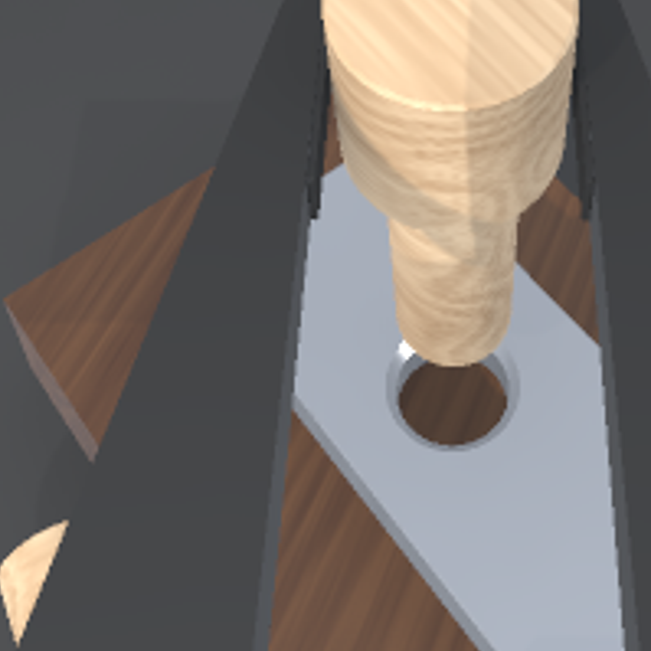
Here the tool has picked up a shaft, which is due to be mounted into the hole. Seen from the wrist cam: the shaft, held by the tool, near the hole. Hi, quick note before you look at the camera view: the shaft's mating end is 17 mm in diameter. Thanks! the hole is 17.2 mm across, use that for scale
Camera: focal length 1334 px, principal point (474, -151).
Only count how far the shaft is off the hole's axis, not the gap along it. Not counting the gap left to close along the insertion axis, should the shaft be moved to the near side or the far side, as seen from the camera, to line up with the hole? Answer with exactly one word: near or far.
near

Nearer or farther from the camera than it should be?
farther

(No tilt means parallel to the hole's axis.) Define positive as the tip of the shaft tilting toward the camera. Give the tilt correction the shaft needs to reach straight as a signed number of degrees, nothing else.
7

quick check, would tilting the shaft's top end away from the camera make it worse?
no
